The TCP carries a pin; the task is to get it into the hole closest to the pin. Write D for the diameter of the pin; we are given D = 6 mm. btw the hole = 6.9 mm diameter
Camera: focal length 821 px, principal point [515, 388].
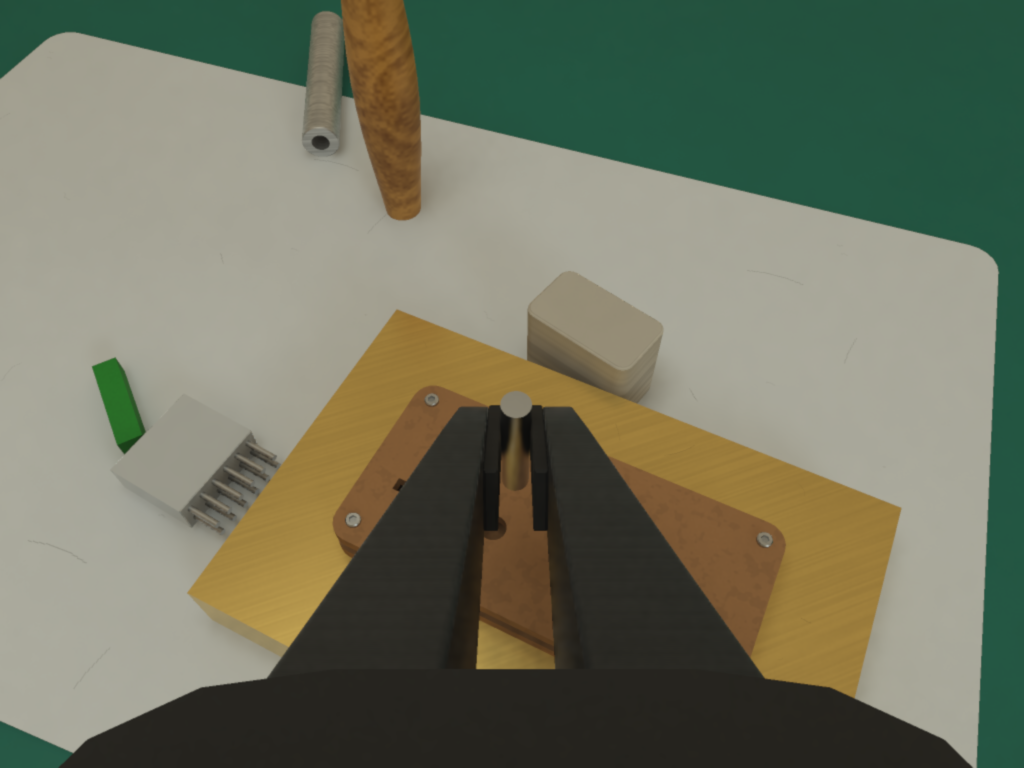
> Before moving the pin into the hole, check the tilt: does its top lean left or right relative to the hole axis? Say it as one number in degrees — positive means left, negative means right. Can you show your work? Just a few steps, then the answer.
Tip at [515, 478]
30 mm back along its center line: [516, 406]
If it were straight, that would be at [515, 403]
The difference has a component of 0.9 px right
At about 5.28 px/mm, that's 0.9 / 5.28 = 0.2 mm
Its top leans asin(0.2 / 30) = 0° that way
Answer: 0
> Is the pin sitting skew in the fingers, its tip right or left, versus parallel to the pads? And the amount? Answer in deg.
0°
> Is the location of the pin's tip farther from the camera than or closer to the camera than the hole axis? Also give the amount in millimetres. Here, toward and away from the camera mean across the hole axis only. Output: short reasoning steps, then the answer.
Tip at [515, 478], hole at [493, 527]
Gap along the axis ≈ 32.7 mm
Pushed straight in, it lands at [515, 539]
Its miss has a component of 12.7 px closer to the camera
Scale that way ≈ 3.65 px/mm
Offset = 12.7 / 3.65 = 3.5 mm
Answer: 3.5 mm closer
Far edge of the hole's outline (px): [492, 515]
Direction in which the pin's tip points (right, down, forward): [-0.01, 0.54, 0.84]
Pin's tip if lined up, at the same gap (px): [489, 465]
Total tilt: 1°
